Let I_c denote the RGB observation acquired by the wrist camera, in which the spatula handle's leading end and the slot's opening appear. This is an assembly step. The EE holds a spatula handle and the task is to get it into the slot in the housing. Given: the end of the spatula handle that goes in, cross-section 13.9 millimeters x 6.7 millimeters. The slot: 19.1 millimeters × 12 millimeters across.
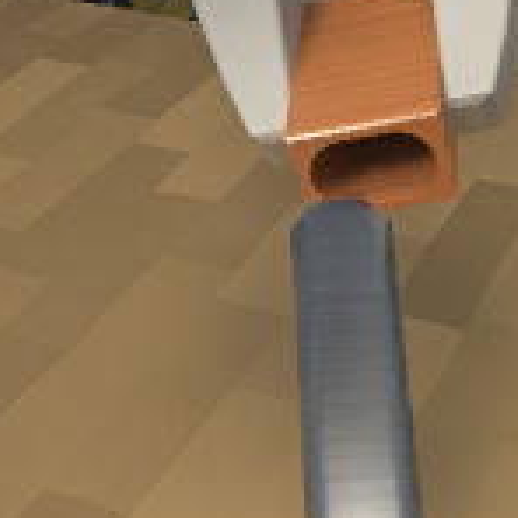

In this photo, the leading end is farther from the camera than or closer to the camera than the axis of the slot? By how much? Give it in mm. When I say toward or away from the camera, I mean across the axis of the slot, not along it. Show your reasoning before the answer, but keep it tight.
Leading end at (339, 208), slot at (374, 170)
Gap along the axis ≈ 12.3 mm
Pushed straight in, it lands at (344, 152)
Its miss has a component of 14.9 px closer to the camera
Scale that way ≈ 5.71 px/mm
Offset = 14.9 / 5.71 = 2.6 mm
So: closer, 2.6 mm

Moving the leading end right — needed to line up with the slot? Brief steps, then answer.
Leading end at (339, 208), slot at (374, 170)
Gap along the axis ≈ 12.3 mm
Pushed straight in, it lands at (344, 152)
Its miss has a component of 30.4 px left
Scale that way ≈ 6.89 px/mm
Offset = 30.4 / 6.89 = 4.4 mm
So: yes

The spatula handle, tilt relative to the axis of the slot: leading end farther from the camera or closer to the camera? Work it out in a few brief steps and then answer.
If it were straight, the spatula handle would be seen about 40° from end-on
It's seen about 50° from end-on
Its back end leans 50 - 40 = 10° farther from the camera, so its leading end points closer to the camera
So: closer

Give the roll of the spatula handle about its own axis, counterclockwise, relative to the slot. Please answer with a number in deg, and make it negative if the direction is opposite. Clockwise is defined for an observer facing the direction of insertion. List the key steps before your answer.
Across its leading end, its midline runs from (309, 211) to (370, 206)
Matched to the slot, that would run from (310, 215) to (369, 202)
So it's rolled about 12° clockwise
So: -12

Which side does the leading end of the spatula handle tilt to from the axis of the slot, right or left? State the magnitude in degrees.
left, 7°

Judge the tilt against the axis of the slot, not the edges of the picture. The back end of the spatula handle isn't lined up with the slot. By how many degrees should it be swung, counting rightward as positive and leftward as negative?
-7°

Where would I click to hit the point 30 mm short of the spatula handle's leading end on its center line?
(355, 400)

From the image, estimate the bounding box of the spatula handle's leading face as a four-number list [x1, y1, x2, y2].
[309, 197, 370, 219]

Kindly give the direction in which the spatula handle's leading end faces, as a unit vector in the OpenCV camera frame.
[-0.10, -0.90, 0.43]
